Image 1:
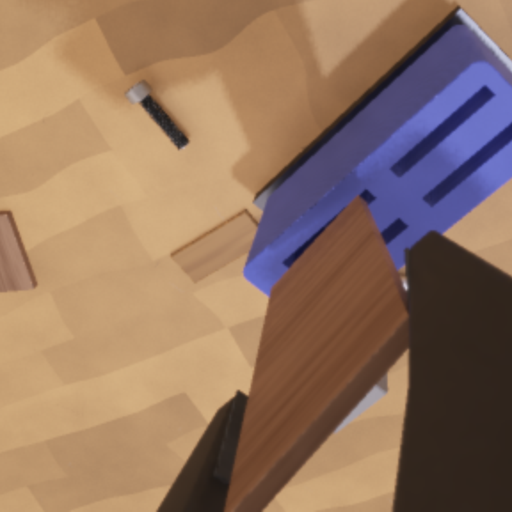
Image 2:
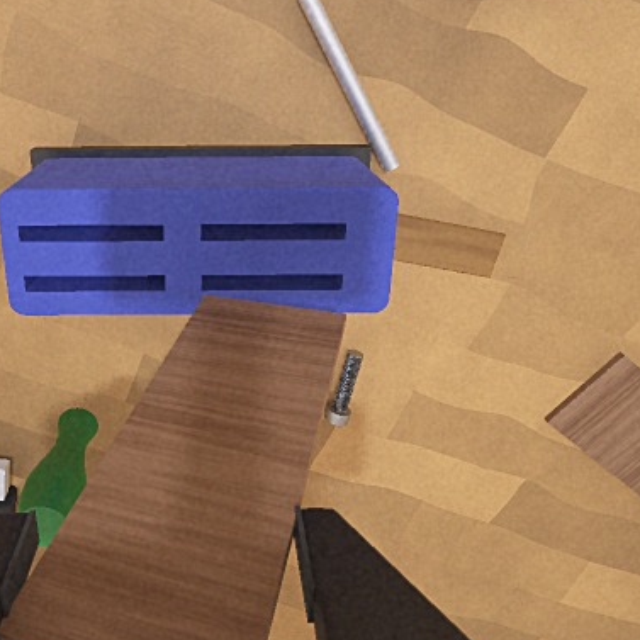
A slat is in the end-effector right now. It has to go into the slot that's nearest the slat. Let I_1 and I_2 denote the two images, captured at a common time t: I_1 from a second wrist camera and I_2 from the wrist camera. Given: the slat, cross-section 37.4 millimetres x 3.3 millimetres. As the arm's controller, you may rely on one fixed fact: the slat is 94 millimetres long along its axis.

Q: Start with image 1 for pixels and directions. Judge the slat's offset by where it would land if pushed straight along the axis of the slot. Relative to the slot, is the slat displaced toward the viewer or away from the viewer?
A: Toward the viewer

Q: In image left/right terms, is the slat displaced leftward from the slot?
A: Yes

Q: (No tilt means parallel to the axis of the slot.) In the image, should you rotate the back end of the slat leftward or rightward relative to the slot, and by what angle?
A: Leftward, 3°

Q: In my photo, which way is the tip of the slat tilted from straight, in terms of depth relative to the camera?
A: Away from the camera

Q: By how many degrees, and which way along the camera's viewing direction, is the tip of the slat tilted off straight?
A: 21° away from the camera

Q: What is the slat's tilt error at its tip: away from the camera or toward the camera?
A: The tip is off by 21° away from the camera.
